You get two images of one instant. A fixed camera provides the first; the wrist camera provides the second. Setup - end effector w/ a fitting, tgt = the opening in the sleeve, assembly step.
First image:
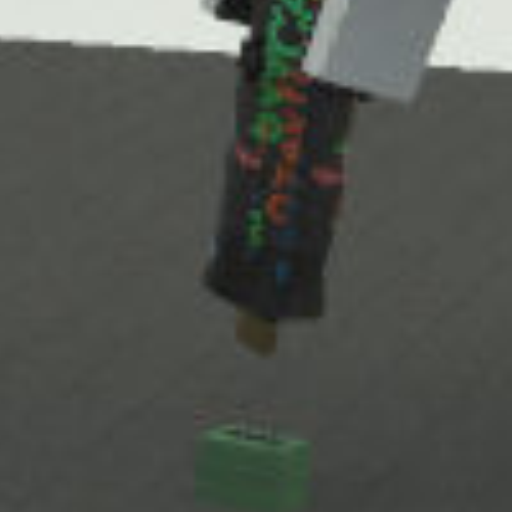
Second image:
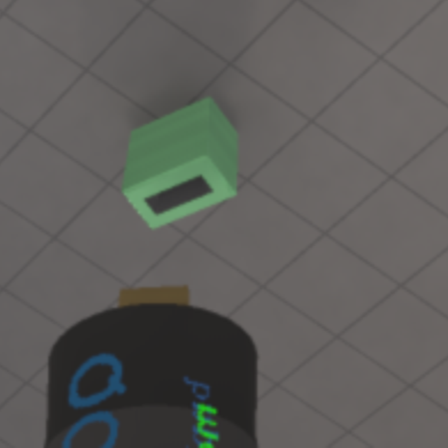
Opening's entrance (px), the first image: (254, 437)
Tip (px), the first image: (254, 346)
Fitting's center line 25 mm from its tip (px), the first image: (282, 180)
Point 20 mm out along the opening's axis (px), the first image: (259, 302)
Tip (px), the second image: (154, 294)
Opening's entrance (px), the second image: (178, 195)
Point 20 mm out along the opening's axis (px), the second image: (162, 361)
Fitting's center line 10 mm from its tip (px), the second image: (152, 384)
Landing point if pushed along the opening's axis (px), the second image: (165, 193)
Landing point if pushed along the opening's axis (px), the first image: (250, 434)

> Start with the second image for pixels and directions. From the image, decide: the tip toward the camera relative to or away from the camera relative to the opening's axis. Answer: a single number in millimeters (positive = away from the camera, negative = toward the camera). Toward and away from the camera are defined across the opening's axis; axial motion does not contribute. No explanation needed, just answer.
0.0

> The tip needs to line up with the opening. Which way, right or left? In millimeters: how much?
1.8 mm right

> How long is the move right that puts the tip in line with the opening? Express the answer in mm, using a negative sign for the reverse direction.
1.8

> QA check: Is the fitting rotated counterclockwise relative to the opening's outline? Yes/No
No

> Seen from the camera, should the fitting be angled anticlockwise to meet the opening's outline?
Yes

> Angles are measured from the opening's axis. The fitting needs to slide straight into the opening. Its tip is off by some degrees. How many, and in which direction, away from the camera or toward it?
6.1 degrees, away from the camera.

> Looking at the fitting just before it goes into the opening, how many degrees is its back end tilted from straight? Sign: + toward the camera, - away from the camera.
+6.1°

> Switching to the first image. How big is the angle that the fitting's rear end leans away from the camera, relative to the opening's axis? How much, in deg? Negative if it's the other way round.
-2.5

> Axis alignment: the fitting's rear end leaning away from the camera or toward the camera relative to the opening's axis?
Toward
